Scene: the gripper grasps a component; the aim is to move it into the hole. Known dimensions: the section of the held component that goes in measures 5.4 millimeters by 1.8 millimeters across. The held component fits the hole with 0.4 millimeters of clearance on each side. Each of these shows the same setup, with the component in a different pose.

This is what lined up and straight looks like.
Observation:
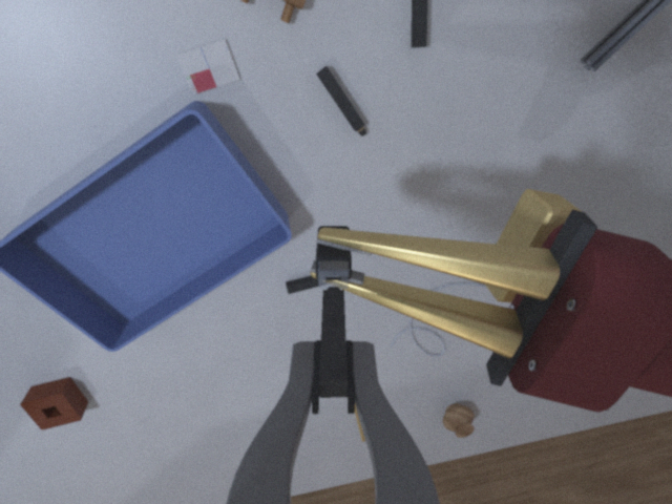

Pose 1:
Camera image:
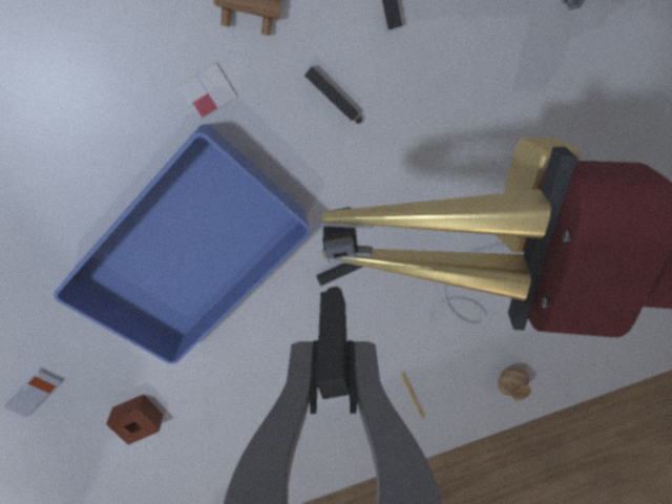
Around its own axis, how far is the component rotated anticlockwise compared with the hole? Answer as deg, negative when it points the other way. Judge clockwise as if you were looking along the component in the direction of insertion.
2
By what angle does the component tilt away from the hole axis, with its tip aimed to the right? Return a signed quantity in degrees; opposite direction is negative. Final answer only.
0
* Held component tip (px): [333, 287]

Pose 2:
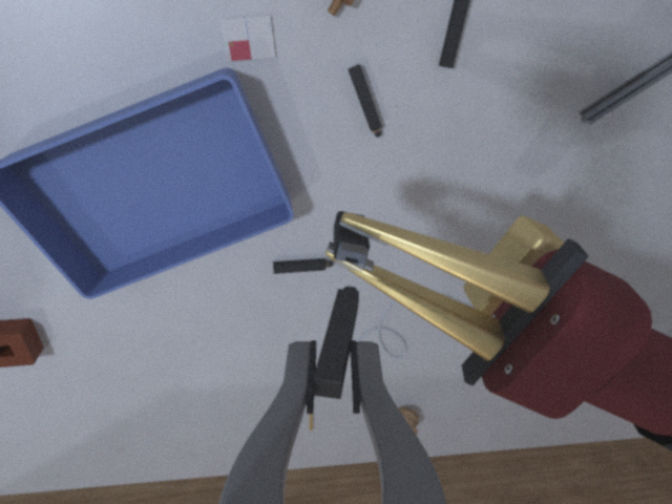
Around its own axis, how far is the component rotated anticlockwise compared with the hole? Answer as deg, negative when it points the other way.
12
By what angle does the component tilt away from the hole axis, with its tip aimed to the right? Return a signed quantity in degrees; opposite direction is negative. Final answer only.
10
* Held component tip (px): [350, 287]

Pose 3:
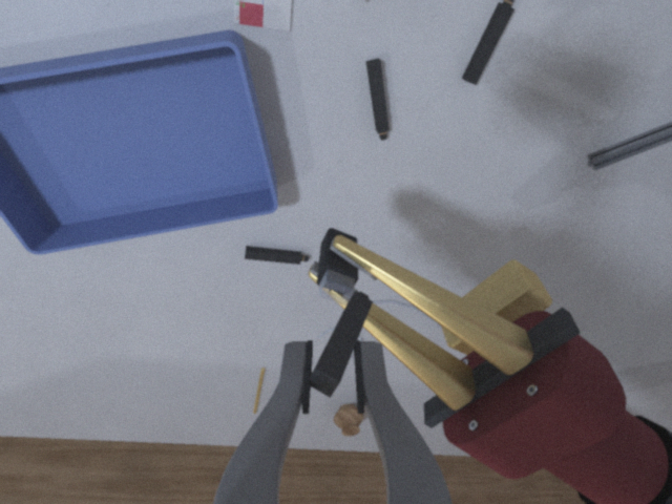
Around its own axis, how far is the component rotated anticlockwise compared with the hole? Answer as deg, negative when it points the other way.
1
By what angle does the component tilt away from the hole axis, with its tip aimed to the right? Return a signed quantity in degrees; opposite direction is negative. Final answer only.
15
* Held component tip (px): [363, 294]

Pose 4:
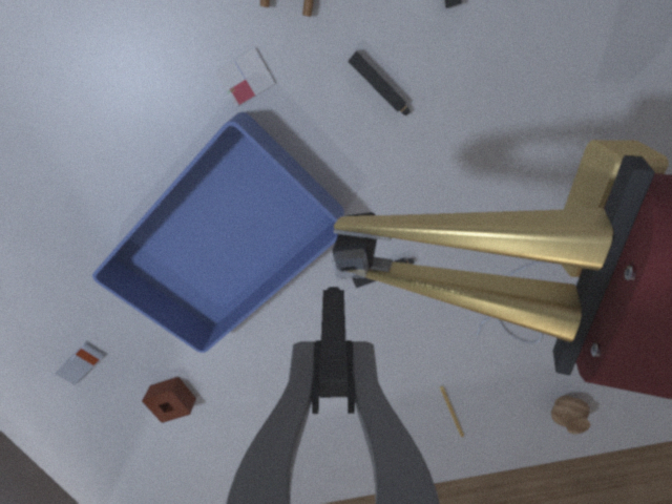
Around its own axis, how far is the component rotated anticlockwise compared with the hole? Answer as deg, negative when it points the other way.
-13
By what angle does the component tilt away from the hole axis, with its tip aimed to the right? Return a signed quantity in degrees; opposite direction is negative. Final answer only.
-9
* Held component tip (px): [333, 287]

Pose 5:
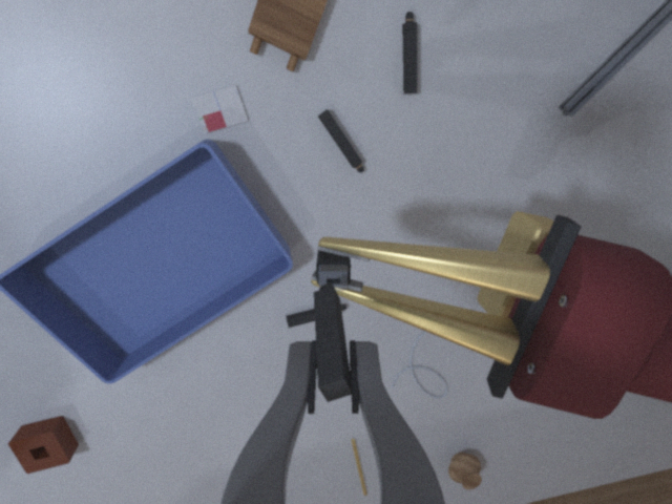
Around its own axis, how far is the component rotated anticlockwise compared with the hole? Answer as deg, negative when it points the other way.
22
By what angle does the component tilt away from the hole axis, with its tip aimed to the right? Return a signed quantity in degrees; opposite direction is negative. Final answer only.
-4
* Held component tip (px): [326, 284]

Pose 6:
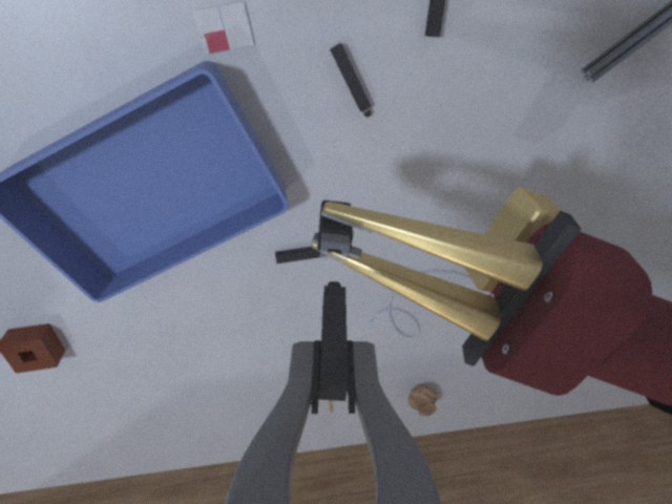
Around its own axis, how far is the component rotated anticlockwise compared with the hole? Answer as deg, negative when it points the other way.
2
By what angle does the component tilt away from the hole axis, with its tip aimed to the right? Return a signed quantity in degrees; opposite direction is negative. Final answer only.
0
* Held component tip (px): [334, 282]

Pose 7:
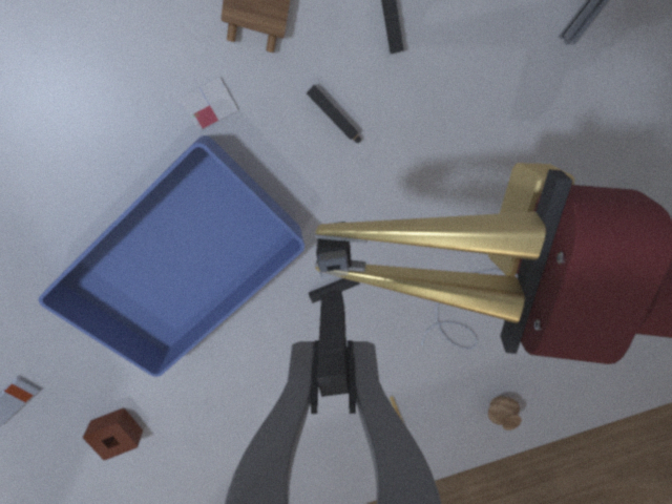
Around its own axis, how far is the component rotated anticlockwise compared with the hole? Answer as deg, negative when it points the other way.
0
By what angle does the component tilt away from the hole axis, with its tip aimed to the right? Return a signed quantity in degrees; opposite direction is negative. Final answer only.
-1
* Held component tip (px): [333, 291]
